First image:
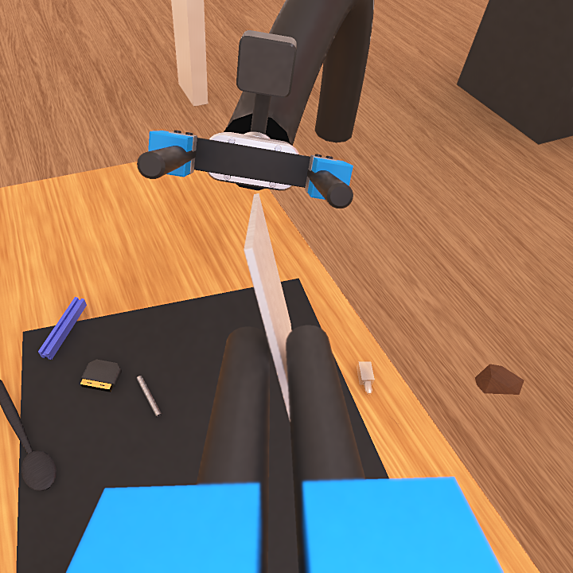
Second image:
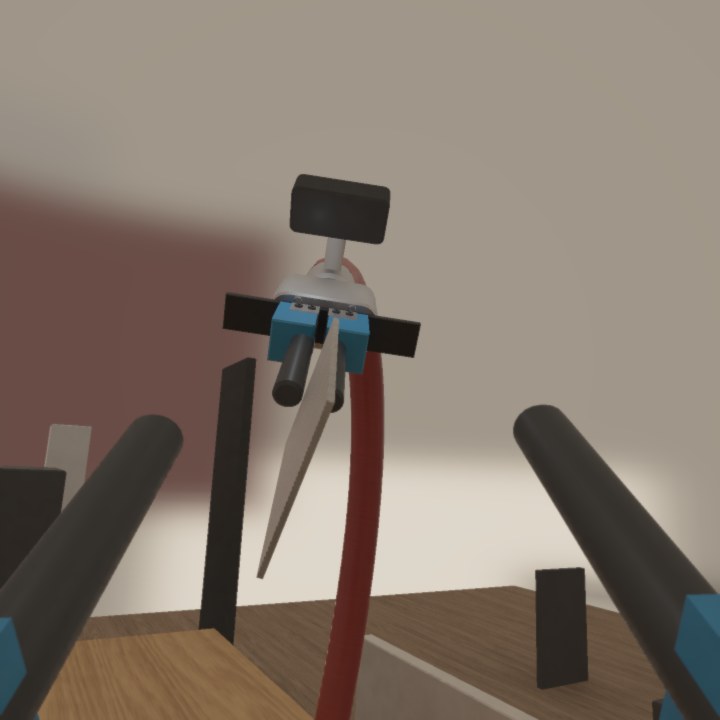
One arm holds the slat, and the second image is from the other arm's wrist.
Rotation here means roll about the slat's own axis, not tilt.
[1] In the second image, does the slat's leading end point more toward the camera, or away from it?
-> toward
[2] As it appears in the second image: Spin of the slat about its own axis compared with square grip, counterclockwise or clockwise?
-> clockwise
